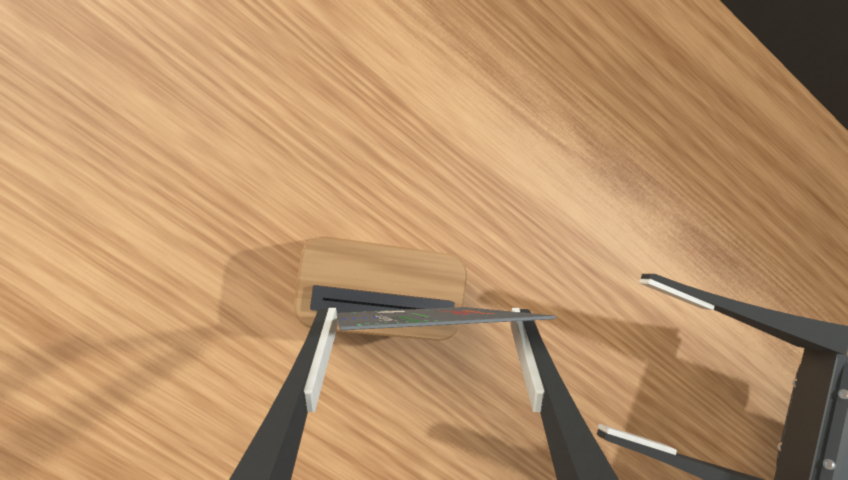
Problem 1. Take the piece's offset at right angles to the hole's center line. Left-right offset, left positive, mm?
-4.4 mm

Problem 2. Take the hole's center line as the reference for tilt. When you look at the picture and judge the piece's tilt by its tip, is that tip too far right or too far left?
The tip is too far right.

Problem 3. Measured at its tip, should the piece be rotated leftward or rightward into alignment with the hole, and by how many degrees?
Leftward, 3°

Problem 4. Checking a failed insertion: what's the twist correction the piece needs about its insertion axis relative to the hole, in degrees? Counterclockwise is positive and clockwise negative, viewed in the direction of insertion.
-9°

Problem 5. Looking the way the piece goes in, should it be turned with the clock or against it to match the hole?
With it

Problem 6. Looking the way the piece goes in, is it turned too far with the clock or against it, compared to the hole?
Against it

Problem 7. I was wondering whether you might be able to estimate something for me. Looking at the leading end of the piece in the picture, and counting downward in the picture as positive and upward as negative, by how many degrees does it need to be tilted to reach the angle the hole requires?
-6°
